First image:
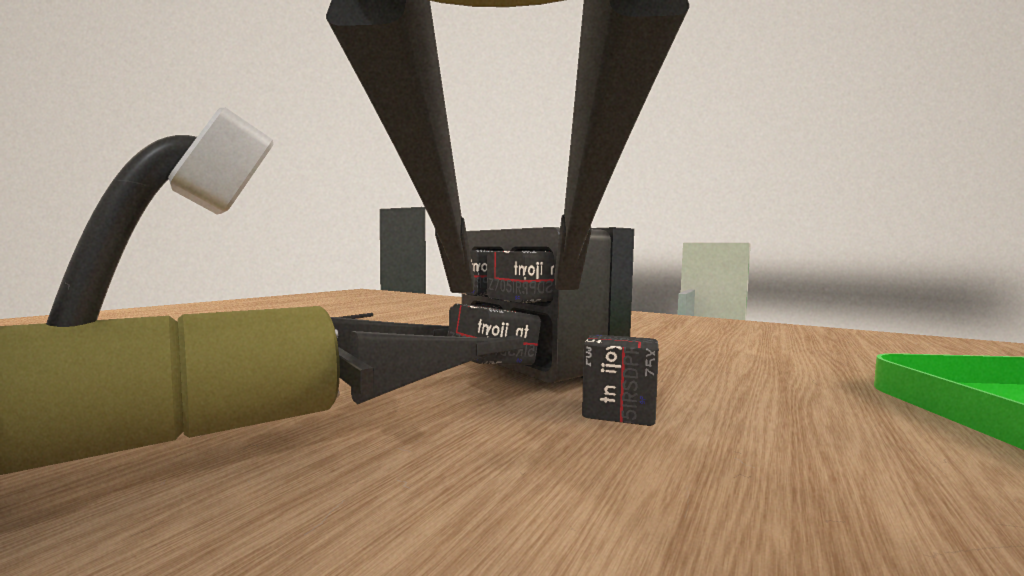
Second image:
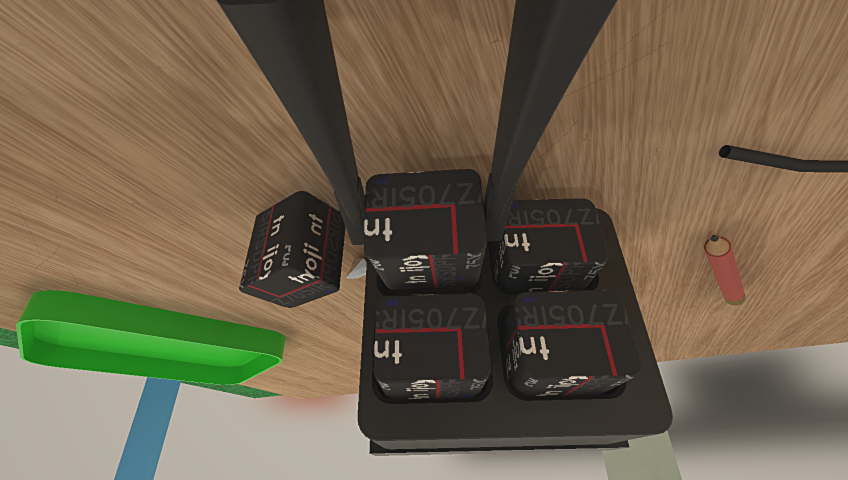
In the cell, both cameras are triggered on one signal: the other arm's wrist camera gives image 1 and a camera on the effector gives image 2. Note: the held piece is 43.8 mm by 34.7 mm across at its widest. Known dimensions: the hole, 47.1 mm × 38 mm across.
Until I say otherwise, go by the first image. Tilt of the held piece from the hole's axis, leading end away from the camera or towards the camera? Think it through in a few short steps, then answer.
If it were straight, the held piece would be seen about 52° from end-on
It's seen about 47° from end-on
Its rear end leans 52 - 47 = 5° towards the camera, so its leading end points away from the camera
=> Away
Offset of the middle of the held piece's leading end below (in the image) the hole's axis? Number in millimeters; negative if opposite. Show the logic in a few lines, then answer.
Leading end at (517, 336), hole at (528, 338)
Gap along the axis ≈ 9.8 mm
Pushed straight in, it lands at (528, 334)
Its miss has a component of 3.6 px up in the image
Scale that way ≈ 1.36 px/mm
Offset = 3.6 / 1.36 = 2.6 mm
=> -2.6
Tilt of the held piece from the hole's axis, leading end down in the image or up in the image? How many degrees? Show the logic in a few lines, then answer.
Leading end at (517, 336)
30 mm back along its center line: (485, 333)
If it were straight, that would be at (483, 341)
The difference has a component of 7.0 px up in the image
At about 1.47 px/mm, that's 7.0 / 1.47 = 4.8 mm
Its rear end leans asin(4.8 / 30) = 9° that way, so its leading end points down in the image
=> 9° down
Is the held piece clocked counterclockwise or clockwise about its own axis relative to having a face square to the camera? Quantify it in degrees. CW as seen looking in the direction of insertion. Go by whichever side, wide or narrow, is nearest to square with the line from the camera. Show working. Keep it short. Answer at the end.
Across its leading end, its midline runs from (514, 359) to (521, 313)
Square to the camera, that would run from (515, 359) to (519, 313)
So it's rolled about 6° clockwise
=> 6° clockwise
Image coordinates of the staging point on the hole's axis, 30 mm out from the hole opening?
(495, 343)
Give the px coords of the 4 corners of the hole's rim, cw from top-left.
(509, 309), (550, 317), (549, 370), (509, 357)
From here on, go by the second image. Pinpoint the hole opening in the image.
(428, 257)
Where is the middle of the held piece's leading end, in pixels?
(430, 252)
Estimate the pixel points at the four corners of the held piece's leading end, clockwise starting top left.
(386, 222), (473, 217), (478, 285), (385, 289)
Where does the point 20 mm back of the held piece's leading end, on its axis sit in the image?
(427, 237)
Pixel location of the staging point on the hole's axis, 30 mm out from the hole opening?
(428, 224)
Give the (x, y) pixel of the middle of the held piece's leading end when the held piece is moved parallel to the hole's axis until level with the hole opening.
(430, 262)
